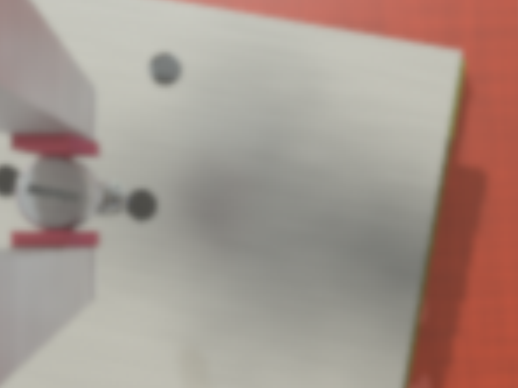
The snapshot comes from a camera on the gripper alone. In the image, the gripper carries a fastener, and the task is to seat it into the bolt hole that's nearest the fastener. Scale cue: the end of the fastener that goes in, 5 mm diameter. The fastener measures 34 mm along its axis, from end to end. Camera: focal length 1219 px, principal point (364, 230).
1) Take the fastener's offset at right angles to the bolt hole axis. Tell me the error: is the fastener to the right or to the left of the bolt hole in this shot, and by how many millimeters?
To the right, 2.0 millimeters
